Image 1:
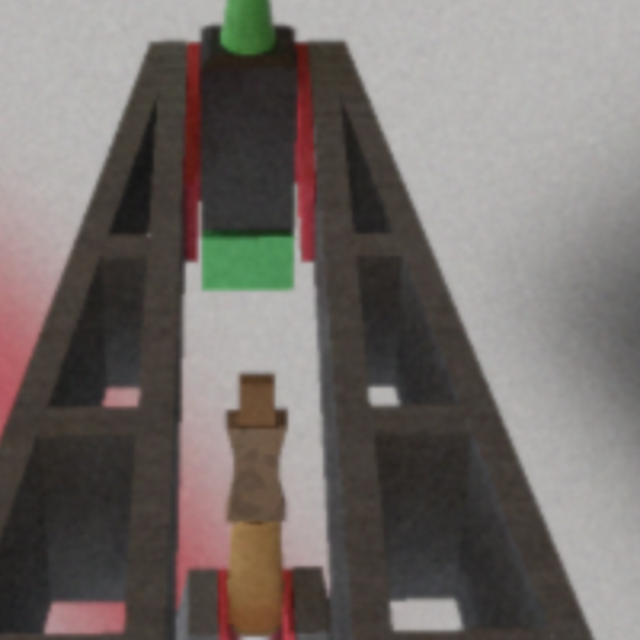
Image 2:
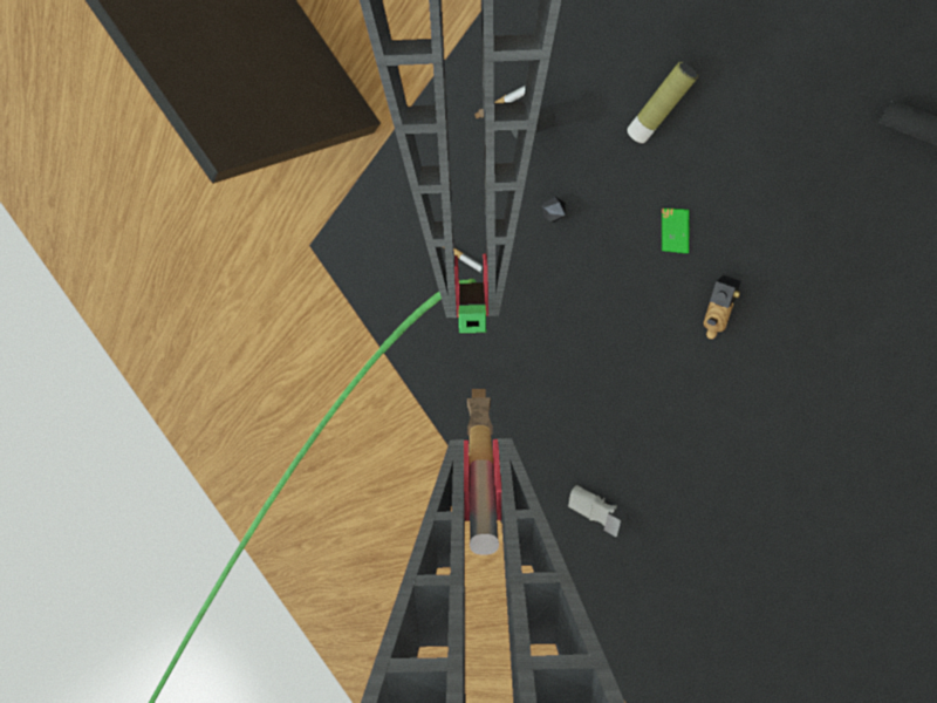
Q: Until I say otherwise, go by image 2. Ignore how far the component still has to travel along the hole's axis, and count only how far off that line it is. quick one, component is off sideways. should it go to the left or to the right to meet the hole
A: to the left

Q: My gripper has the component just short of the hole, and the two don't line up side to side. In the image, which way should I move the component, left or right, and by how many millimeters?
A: Left, 1.1 mm

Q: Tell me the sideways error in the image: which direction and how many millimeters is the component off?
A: Right, 1.1 mm

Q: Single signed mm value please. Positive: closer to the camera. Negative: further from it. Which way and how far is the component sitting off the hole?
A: -9.8

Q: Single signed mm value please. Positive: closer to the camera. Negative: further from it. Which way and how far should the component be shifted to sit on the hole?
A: 9.8

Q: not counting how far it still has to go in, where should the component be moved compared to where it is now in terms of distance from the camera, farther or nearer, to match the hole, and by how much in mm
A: nearer, 9.8 mm
